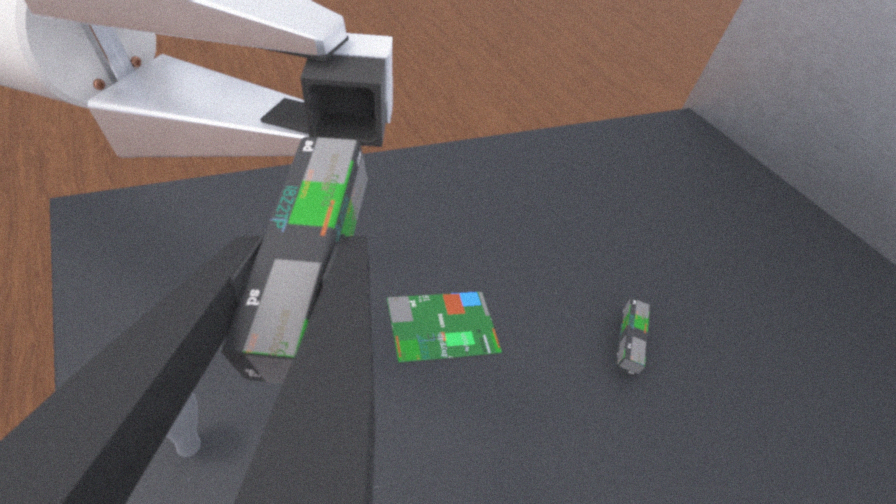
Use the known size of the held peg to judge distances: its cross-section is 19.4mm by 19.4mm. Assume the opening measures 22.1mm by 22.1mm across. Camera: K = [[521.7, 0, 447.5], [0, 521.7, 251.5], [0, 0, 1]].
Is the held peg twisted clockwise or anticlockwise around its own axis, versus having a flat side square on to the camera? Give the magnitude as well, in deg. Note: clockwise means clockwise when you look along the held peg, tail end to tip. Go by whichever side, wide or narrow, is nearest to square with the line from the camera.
22 degrees anticlockwise
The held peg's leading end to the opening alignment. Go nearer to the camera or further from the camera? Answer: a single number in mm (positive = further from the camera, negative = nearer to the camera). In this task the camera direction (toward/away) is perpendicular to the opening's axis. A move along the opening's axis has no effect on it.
-3.1
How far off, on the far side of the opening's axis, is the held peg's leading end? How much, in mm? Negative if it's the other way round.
3.1
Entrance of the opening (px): x=343, y=114
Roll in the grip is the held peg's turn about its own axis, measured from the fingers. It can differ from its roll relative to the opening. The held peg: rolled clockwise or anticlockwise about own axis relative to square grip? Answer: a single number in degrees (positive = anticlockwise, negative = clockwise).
0
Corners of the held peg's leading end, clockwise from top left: x=299, y=136, x=360, y=140, x=368, y=182, x=313, y=178
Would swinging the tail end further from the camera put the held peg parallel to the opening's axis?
No
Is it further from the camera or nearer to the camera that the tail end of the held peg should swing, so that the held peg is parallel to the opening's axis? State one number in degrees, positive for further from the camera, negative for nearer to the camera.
-7
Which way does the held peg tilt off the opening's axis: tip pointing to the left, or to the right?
Right
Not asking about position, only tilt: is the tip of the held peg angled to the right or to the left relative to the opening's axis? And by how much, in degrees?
3 degrees right
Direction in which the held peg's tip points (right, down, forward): [0.10, -0.82, 0.57]
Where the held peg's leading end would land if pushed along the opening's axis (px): x=344, y=122
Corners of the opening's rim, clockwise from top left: x=307, y=84, x=374, y=89, x=376, y=141, x=315, y=137
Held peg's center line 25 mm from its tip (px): x=316, y=219
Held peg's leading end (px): x=335, y=160
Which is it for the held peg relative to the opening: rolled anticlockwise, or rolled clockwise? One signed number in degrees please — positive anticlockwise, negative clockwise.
4
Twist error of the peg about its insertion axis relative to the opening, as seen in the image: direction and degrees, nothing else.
counterclockwise 4°
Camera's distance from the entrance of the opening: 19.4 cm
